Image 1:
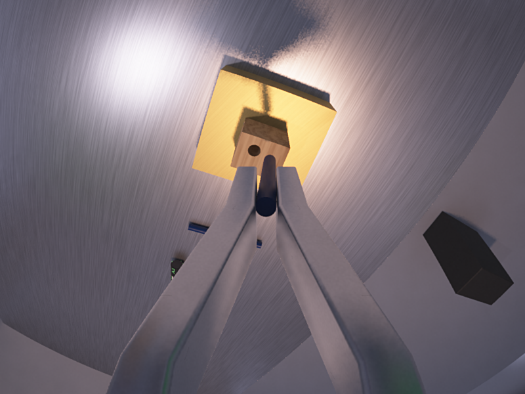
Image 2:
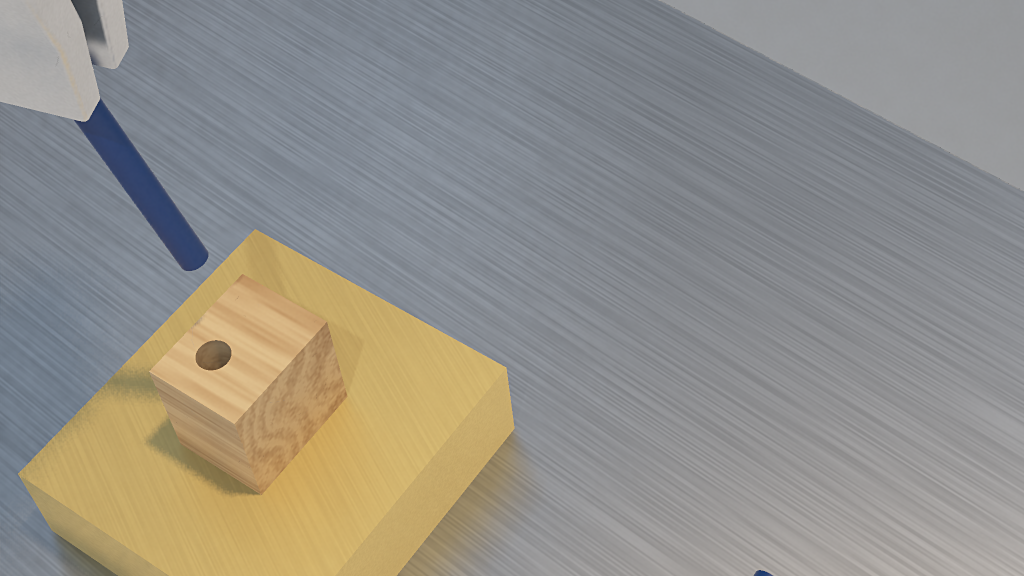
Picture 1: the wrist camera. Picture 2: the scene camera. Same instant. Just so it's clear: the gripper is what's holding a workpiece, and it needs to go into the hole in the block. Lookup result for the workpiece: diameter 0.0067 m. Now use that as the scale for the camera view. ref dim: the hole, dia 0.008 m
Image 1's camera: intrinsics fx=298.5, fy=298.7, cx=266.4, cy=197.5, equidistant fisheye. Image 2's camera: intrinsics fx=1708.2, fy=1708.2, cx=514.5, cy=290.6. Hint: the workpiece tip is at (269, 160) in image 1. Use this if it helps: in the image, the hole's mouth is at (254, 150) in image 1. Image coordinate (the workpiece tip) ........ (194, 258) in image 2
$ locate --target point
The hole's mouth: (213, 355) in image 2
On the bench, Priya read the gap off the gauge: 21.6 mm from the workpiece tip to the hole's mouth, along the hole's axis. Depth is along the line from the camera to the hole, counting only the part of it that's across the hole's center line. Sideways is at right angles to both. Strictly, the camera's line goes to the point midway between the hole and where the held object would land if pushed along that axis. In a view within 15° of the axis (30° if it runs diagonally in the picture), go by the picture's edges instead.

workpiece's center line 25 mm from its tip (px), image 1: (268, 170)
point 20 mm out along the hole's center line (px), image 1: (252, 164)
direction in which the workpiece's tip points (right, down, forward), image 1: [0.03, -0.32, 0.95]
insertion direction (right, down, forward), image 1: [0.01, -0.53, 0.85]
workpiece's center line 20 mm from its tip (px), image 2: (151, 198)
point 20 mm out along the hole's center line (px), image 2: (193, 301)
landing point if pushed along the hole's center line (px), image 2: (215, 317)
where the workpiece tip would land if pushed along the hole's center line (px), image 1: (269, 145)

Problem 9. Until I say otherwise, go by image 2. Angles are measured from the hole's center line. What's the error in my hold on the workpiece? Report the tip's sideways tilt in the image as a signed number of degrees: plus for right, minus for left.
11°

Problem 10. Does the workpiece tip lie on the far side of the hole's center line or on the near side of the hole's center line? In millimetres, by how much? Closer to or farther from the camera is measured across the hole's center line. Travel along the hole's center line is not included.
far side, 9.6 mm

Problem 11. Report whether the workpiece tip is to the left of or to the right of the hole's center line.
right

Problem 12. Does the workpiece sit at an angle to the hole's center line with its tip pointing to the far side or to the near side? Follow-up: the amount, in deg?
near side, 8°

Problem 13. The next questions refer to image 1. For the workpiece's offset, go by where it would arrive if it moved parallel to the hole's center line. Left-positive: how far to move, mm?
9.4 mm

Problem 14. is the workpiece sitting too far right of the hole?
yes

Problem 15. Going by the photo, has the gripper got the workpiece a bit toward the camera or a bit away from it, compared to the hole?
A bit toward the camera, 3.8 mm.

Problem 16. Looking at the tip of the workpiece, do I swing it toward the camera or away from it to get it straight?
Toward

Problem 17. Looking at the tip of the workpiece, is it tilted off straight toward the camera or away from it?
Away

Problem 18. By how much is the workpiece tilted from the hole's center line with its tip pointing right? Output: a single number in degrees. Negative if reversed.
2

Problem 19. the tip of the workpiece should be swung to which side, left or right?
left
